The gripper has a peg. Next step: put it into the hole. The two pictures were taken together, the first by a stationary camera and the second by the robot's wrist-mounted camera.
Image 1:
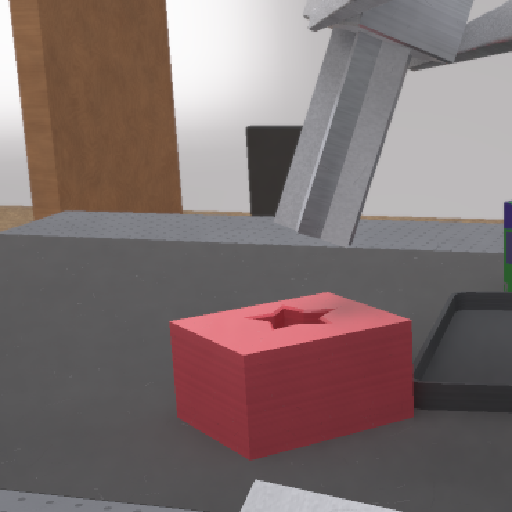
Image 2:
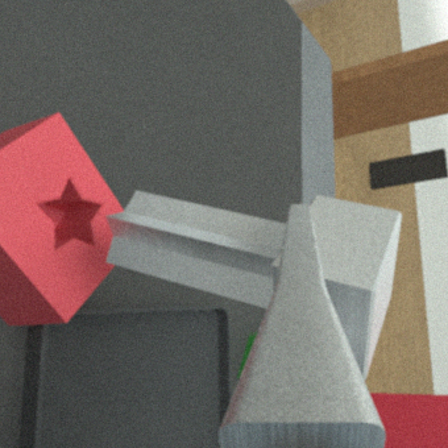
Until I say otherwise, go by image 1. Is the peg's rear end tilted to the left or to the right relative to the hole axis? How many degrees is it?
Right, 20°
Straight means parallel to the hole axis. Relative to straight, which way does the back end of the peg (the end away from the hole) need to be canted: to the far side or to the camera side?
Camera side
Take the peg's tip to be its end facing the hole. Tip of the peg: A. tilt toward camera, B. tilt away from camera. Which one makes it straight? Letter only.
B
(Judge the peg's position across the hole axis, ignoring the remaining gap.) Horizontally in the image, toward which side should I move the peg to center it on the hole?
The left.
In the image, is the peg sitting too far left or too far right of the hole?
Right
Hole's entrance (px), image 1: x=293, y=316
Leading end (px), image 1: x=315, y=235
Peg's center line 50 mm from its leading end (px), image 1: x=354, y=111
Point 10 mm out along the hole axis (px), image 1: x=292, y=292
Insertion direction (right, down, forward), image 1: [0.02, 0.95, 0.30]
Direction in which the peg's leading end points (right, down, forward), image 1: [-0.31, 0.94, 0.15]
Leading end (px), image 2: x=128, y=229
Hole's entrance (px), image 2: x=74, y=216
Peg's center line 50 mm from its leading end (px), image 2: x=230, y=255
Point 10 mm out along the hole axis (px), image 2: x=89, y=213
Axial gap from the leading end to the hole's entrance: 32.3 mm
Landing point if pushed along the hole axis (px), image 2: x=77, y=237
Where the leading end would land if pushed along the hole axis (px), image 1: x=319, y=315
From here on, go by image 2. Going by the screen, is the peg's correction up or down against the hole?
The correction is up on the screen.
